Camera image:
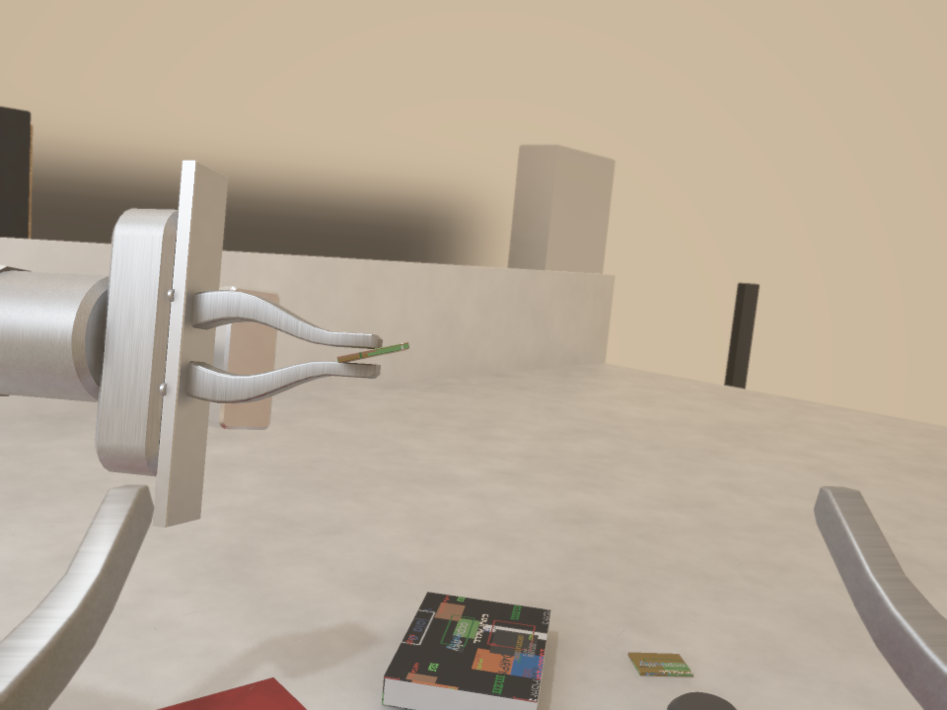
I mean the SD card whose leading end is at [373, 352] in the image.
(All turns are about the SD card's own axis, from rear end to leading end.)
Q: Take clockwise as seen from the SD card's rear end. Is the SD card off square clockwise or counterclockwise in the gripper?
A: Clockwise
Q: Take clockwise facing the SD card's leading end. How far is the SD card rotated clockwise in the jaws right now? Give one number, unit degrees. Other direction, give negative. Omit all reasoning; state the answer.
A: -15.9
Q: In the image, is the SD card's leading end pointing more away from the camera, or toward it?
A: Toward
